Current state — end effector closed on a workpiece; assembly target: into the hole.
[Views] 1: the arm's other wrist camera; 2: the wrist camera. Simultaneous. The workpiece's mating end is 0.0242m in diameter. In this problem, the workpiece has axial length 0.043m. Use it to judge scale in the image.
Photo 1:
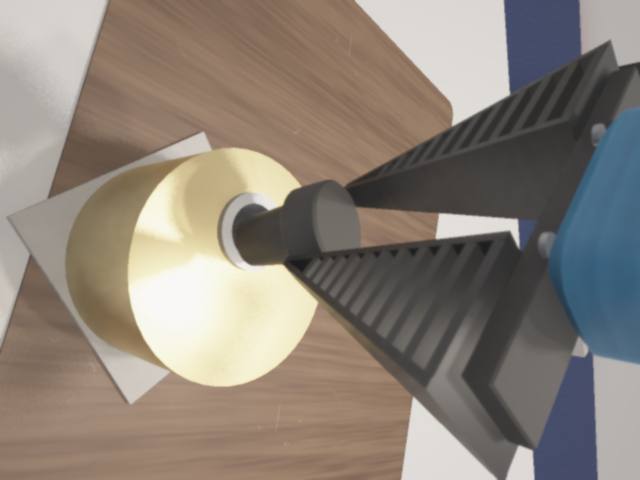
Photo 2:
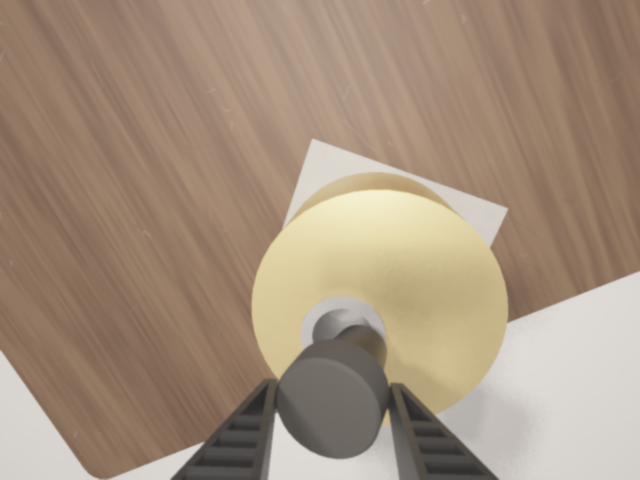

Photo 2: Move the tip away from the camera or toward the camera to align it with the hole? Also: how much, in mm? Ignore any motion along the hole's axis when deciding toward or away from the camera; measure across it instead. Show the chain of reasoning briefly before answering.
Photo 2: tip at (361, 349), hole at (342, 337)
Photo 1: tip at (252, 242), hole at (255, 231)
Let g be the gap along the axis, d the offset away from photo 2's camera, and s the offset to the right in photo 2
s ≈ 7.5 mm
In photo 2 it looks 3.7 mm out along the axis: 0.45 g + 0.89 d - 0.04 s = 3.7
In photo 1 it looks -1.1 mm out along the axis: 0.63 g - 0.55 d - 0.55 s = -1.1
Solving: g = 6.1 mm, d = 1.4 mm
So: 1.4 mm toward
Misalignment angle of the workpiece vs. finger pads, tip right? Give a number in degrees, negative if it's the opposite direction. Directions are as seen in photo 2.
+20
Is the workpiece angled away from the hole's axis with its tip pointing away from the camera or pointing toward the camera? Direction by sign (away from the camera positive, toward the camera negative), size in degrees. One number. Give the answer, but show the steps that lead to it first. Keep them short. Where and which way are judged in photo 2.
Tip at (361, 349)
30 mm back along its center line: (337, 389)
If it were straight, that would be at (360, 394)
The difference has a component of 1.2 px toward the camera
At about 2.71 px/mm, that's 1.2 / 2.71 = 0.4 mm
Its back end leans asin(0.4 / 30) = 1° that way, so its tip points away from the camera
So: +1
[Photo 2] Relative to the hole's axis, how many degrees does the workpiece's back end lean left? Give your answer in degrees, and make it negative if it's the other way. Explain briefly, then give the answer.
Tip at (361, 349)
30 mm back along its center line: (337, 389)
If it were straight, that would be at (360, 394)
The difference has a component of 23.2 px left
At about 3.09 px/mm, that's 23.2 / 3.09 = 7.5 mm
Its back end leans asin(7.5 / 30) = 14° that way, so its tip points right
So: +14
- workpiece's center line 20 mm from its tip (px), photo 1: (291, 234)
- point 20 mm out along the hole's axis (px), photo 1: (286, 231)
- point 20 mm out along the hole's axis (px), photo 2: (340, 363)
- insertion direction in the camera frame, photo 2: [0.10, -0.25, 0.96]
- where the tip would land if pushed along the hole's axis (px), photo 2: (361, 341)
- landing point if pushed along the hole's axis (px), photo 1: (243, 241)
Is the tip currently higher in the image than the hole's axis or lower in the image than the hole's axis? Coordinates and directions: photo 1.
lower
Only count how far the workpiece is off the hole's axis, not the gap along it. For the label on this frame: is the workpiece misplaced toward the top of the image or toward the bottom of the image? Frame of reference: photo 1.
Bottom
